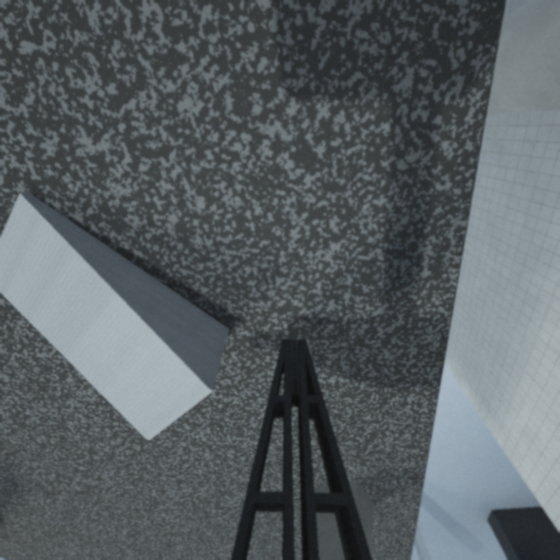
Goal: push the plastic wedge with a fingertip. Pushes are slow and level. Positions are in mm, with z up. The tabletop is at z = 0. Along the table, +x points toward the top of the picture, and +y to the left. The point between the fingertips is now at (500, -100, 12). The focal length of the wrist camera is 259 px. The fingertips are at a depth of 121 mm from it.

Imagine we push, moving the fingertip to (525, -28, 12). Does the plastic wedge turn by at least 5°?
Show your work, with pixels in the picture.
The push goes from (293, 347) to (125, 302).
In the picture, it goes mostly left.
The center of mass is at (130, 335).
The push's line passes above the center of mass.
Pushing left, above the center of mass, turns it counterclockwise.
Answer: Yes

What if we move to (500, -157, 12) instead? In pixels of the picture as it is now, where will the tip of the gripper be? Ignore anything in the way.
(416, 347)

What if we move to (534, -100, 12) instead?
(295, 285)

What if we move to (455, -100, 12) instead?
(291, 406)
